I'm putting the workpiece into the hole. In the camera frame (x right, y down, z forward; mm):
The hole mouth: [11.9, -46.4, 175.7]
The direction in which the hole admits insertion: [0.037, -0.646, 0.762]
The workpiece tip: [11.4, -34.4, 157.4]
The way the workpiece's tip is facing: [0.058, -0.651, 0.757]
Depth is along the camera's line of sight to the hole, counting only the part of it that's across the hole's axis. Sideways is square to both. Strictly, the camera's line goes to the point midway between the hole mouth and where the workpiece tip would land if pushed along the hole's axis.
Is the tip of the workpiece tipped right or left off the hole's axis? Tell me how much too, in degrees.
Right, 1°

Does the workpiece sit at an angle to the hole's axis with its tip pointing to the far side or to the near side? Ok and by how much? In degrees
0°

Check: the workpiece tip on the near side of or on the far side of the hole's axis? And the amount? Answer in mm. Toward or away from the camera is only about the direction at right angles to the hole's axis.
Near side, 2.6 mm
